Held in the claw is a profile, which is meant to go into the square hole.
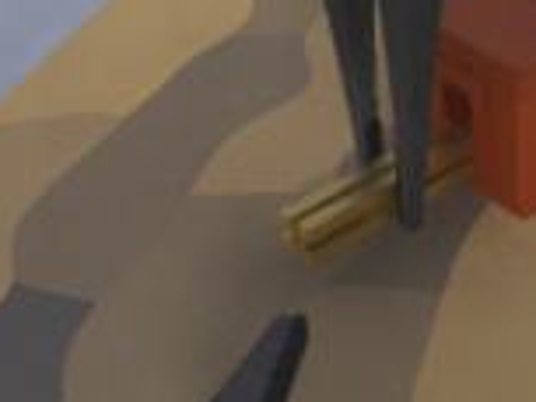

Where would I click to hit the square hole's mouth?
[456, 105]
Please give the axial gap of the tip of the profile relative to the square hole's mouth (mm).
0.8 mm
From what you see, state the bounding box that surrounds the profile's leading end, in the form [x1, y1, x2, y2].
[445, 122, 476, 171]
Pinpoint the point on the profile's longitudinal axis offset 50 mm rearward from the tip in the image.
[299, 237]
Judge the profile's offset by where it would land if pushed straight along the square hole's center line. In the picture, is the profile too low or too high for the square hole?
It's too low in the picture.
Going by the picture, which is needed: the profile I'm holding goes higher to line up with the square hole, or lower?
higher
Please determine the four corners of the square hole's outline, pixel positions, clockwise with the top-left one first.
[441, 77], [469, 94], [471, 134], [443, 116]
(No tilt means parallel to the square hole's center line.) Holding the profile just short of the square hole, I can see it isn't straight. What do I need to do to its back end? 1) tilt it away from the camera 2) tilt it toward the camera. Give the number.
1
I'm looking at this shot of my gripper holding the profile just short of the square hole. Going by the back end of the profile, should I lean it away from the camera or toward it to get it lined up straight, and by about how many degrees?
Away from the camera, 6°
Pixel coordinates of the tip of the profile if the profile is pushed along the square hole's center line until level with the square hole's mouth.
[463, 145]
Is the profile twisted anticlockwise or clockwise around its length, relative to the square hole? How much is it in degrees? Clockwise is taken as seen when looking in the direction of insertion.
Hard to tell from this view: probably between 28° clockwise and 10° anticlockwise. A closer look or another angle would help.
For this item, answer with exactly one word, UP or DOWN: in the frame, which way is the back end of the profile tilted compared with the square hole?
DOWN
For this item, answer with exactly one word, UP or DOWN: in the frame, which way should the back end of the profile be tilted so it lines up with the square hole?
UP
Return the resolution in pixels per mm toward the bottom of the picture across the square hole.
4.2
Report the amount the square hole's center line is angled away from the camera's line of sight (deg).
59°
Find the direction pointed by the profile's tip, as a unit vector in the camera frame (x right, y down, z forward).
[0.66, -0.33, 0.67]
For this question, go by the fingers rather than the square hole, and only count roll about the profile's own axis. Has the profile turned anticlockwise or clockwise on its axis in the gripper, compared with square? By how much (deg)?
Unclear from this view: probably between 30° clockwise and 8° anticlockwise. I'd look again from closer, or from another side.
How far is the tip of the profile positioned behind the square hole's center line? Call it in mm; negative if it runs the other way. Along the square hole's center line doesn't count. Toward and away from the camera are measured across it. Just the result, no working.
4.6
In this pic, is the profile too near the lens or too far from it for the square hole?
Too far
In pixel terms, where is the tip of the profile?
[460, 147]
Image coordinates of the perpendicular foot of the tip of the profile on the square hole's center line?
[453, 106]
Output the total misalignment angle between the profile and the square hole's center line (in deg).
7°
